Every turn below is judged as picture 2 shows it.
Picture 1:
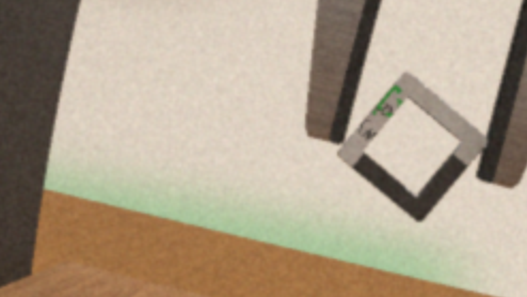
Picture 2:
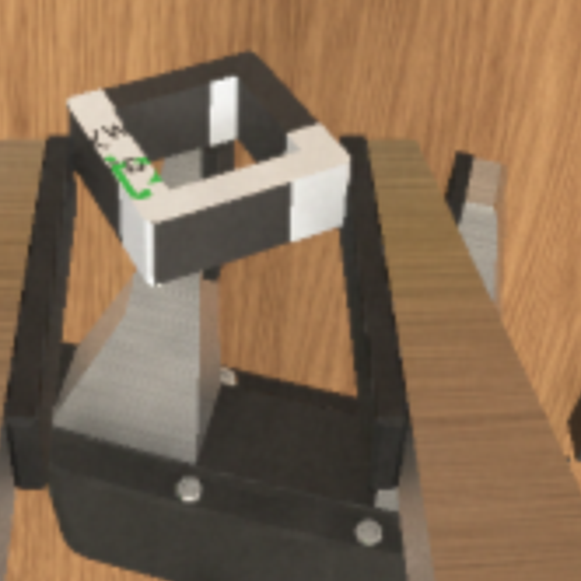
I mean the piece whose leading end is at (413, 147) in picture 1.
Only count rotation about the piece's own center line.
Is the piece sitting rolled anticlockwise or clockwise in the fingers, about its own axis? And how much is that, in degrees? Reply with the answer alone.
anticlockwise, 25°
